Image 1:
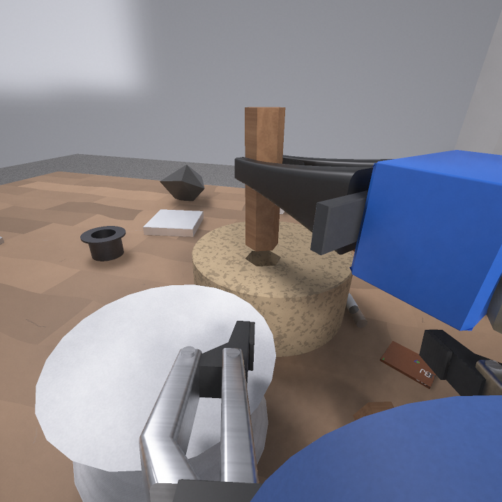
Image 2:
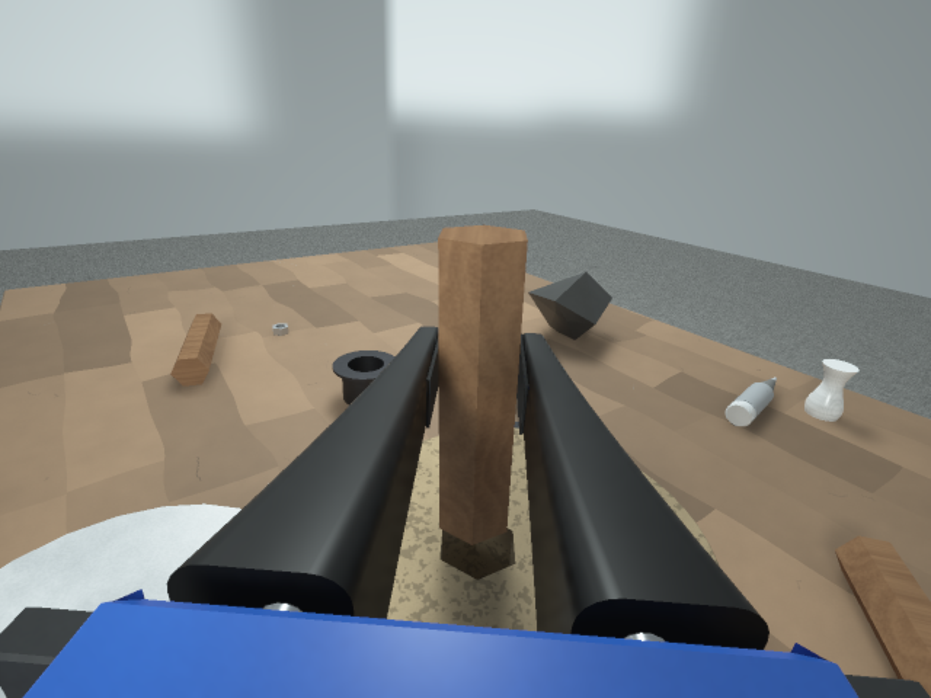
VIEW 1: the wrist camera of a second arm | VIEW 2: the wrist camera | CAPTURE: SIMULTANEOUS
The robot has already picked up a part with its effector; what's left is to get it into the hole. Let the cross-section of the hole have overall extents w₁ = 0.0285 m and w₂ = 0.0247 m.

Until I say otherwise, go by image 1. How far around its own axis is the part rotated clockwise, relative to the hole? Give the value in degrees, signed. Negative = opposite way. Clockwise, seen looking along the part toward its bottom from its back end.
+1
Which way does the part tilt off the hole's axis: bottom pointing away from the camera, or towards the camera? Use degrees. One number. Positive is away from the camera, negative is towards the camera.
+1
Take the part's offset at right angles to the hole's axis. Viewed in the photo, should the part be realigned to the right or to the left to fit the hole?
Right
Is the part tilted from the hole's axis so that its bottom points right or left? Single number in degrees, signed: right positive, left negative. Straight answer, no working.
+1
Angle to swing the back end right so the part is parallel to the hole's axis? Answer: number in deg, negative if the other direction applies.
+1
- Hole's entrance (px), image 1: [263, 257]
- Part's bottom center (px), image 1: [261, 244]
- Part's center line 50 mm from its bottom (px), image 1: [263, 177]
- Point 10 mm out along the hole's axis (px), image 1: [263, 246]
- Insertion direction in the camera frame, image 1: [-0.03, 0.89, 0.46]
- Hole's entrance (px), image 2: [477, 544]
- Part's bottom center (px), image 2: [473, 515]
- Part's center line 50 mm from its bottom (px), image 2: [478, 381]
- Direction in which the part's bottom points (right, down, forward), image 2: [-0.02, 0.91, 0.41]
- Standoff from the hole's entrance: 1.24 cm
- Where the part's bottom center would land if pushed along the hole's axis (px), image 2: [471, 544]
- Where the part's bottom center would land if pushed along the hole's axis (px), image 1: [261, 258]
